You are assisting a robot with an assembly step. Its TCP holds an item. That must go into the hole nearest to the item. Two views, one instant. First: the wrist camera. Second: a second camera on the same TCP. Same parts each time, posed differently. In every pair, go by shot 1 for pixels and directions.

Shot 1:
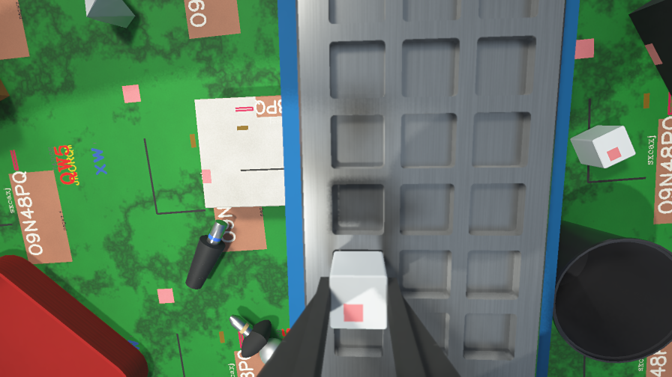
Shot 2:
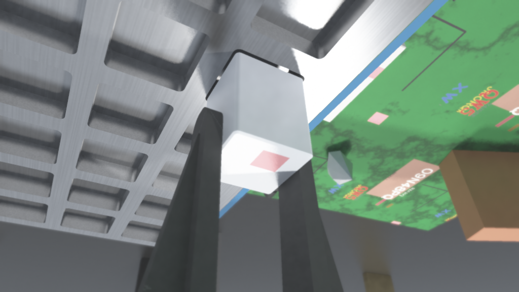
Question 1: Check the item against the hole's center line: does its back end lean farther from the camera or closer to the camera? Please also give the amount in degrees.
0.0 degrees

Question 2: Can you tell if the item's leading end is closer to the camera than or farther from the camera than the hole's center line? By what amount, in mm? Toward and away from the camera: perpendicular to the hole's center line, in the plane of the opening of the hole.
0.0 mm

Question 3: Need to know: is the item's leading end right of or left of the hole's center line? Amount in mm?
0.0 mm

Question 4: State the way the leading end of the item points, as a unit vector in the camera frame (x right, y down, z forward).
[0.06, -0.17, 0.98]

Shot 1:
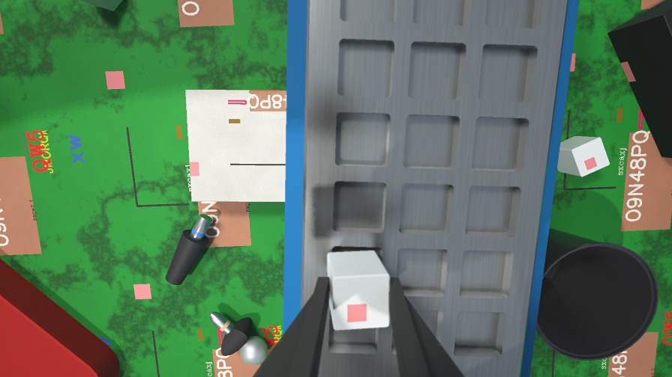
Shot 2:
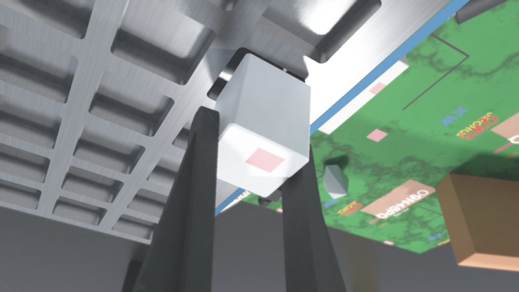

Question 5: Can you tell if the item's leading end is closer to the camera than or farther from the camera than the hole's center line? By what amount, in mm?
0.5 mm farther

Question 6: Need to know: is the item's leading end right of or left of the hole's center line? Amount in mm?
2.3 mm left

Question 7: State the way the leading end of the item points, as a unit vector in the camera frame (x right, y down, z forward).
[-0.09, -0.16, 0.98]

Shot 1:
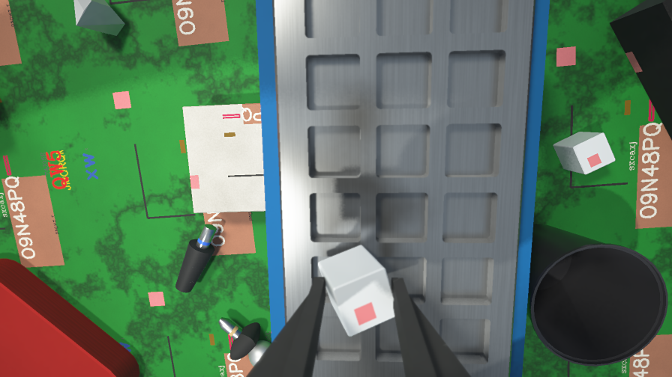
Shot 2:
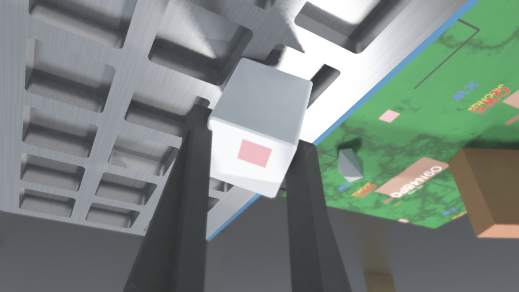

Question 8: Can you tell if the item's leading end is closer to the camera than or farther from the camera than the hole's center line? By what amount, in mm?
4.9 mm closer

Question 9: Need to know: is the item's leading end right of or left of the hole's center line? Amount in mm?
4.3 mm right

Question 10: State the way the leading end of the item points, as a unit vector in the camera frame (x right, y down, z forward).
[-0.24, -0.17, 0.96]

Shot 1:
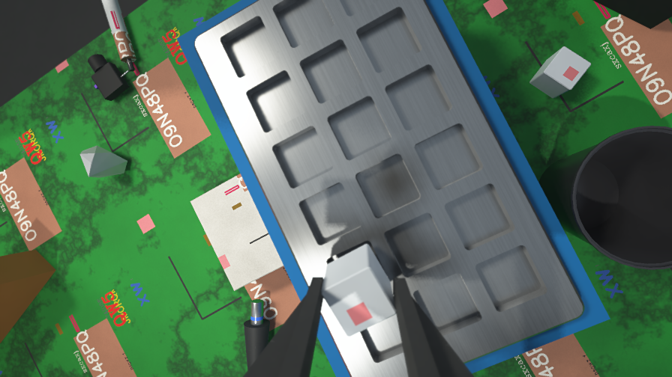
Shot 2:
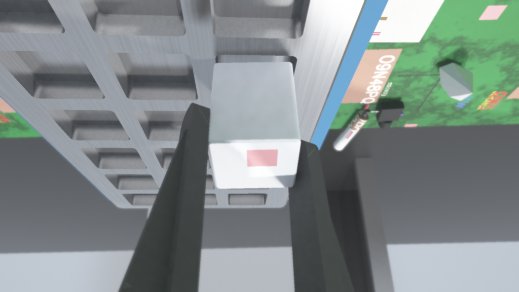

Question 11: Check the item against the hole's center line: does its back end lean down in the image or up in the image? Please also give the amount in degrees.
9.2 degrees down

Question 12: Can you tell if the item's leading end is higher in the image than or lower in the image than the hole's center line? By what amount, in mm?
0.1 mm higher

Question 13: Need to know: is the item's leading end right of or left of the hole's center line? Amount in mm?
0.5 mm right

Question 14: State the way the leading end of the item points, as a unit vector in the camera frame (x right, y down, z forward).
[0.06, -0.17, 0.98]
